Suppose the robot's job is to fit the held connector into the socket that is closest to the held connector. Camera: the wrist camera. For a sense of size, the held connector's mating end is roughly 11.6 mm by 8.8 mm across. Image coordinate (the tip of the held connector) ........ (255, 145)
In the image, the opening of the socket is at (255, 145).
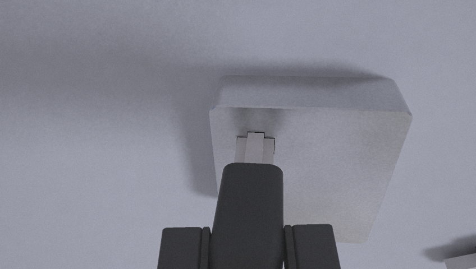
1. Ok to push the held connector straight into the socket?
Yes. It's lined up and straight, so guide it straight in.
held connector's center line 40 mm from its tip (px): (246, 257)
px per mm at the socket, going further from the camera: 2.3
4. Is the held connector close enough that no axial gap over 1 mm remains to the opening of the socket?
yes
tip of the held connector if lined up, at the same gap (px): (255, 145)
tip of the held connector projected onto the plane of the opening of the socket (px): (255, 144)
